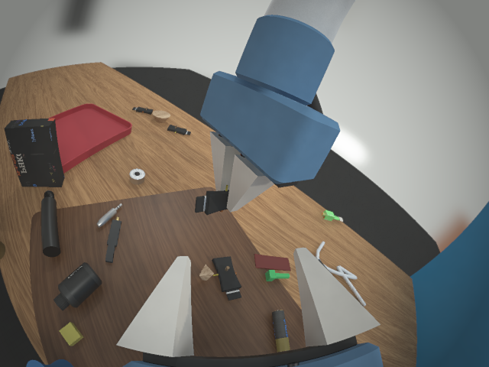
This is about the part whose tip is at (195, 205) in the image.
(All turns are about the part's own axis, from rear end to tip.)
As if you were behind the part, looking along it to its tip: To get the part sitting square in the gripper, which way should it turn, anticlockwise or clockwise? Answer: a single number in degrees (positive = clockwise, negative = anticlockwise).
-15
